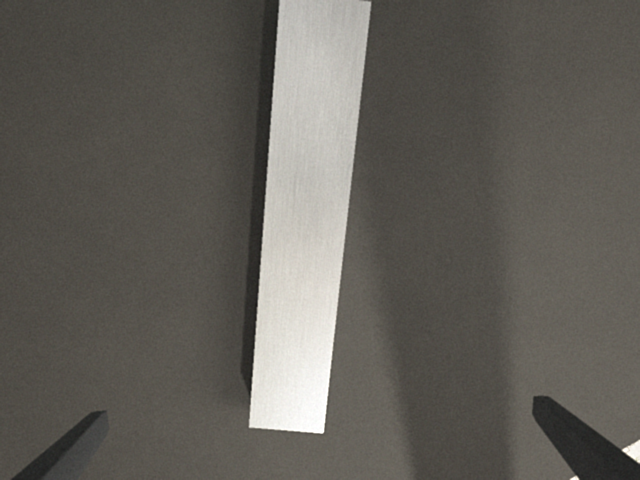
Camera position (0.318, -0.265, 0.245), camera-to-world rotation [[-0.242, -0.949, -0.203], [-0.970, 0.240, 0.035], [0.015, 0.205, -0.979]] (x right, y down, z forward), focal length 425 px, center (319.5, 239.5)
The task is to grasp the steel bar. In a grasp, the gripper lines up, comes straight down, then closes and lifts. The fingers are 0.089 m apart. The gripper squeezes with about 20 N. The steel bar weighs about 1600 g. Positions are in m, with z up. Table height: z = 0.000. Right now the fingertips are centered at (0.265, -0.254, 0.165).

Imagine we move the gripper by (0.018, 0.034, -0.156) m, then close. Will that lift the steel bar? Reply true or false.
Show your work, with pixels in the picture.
Open fingertips: (169, 234) and (328, 229)
Their height above the table: 0.009 m
Way in: a finger hits the steel bar at (332, 236).
Answer: false
